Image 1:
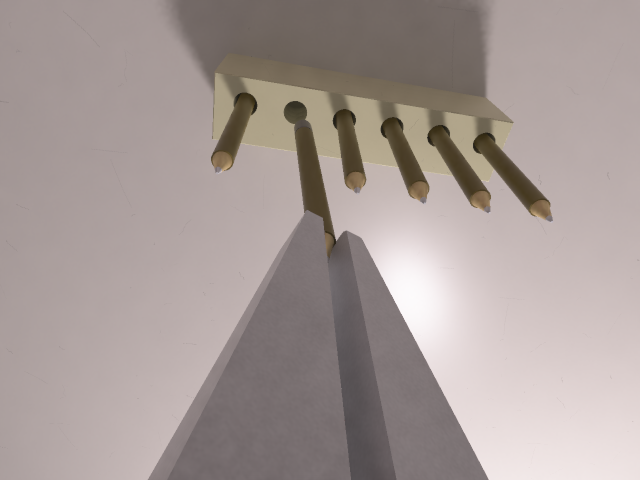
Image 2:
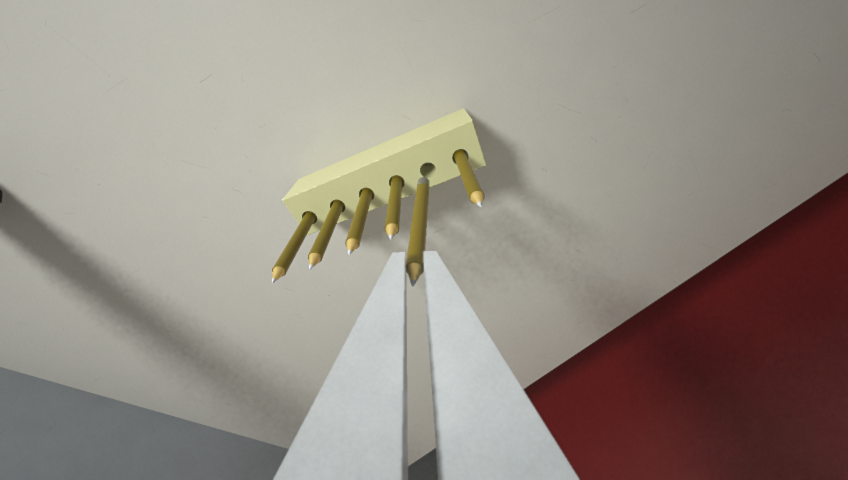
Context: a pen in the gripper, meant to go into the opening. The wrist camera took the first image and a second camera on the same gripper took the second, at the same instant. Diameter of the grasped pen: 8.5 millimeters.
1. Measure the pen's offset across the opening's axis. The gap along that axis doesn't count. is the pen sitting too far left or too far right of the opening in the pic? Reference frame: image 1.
too far right

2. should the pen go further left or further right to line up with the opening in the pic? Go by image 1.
further left

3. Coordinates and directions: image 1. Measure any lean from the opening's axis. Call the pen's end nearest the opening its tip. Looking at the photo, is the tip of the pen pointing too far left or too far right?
It's pointing too far left.

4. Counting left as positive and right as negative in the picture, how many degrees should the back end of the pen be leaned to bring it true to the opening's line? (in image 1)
4°

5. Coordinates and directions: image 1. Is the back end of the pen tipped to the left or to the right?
right
